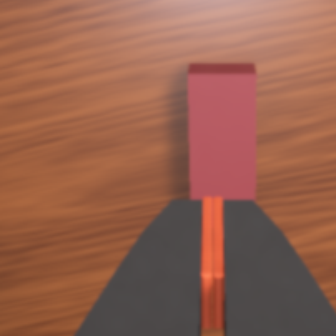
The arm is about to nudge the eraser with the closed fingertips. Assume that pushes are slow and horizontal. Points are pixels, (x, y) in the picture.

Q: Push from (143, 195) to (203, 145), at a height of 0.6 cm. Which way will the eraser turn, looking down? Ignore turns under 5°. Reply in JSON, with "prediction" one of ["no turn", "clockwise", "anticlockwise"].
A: {"prediction": "no turn"}
